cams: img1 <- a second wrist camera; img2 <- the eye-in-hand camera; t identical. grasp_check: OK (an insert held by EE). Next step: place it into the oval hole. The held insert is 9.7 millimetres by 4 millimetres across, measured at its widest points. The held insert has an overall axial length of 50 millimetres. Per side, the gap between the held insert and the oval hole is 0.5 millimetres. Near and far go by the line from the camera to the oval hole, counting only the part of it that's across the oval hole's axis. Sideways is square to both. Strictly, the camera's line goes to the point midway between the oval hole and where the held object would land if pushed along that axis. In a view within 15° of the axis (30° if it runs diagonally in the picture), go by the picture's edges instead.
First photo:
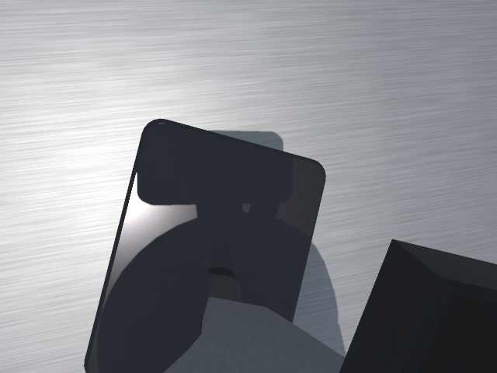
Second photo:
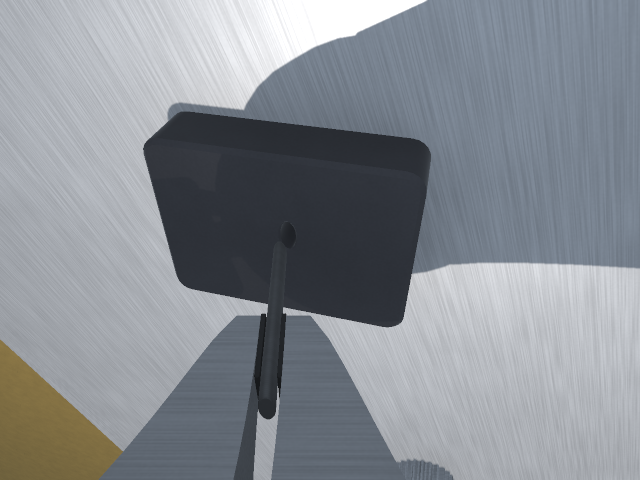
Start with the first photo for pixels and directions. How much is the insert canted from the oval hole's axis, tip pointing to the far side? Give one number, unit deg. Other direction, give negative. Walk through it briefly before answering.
Tip at x=223, y=281
10 mm back along its center line: x=225, y=299
If it were straight, that would be at x=228, y=291
The difference has a component of 5.9 px to the far side
At about 3.48 px/mm, that's 5.9 / 3.48 = 1.7 mm
Its back end leans asin(1.7 / 10) = 10° that way, so its tip points to the near side
So: -10
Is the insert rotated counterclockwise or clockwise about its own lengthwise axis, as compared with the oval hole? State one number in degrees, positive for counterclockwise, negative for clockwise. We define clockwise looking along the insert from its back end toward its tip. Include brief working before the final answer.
Across its tip, its midline runs from x=208, y=278 to x=238, y=284
Matched to the oval hole, that would run from x=208, y=278 to x=238, y=284
So it's rolled about 0°
So: 0
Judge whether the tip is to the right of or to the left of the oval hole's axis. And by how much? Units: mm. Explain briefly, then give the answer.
Tip at x=223, y=281, oval hole at x=222, y=276
Gap along the axis ≈ 6.9 mm
Pushed straight in, it lands at x=220, y=275
Its miss has a component of 1.3 px left
Scale that way ≈ 3.15 px/mm
Offset = 1.3 / 3.15 = 0.4 mm
So: Left, 0.4 mm
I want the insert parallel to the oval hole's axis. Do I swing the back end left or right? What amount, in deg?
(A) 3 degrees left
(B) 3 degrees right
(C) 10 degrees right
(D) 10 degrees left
C
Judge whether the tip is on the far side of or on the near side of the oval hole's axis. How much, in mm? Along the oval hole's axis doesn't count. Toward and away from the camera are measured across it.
Near side, 0.7 mm
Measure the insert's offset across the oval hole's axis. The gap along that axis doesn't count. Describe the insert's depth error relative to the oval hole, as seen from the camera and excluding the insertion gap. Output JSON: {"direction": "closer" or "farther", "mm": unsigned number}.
{"direction": "closer", "mm": 0.7}
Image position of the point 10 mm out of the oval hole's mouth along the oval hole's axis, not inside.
x=227, y=285
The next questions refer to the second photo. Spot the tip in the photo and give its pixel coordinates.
x=280, y=252
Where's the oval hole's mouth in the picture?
x=287, y=236
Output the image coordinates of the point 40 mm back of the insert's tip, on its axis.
x=270, y=370
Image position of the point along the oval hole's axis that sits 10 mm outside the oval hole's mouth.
x=277, y=257
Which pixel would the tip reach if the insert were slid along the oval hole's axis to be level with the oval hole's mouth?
x=287, y=238
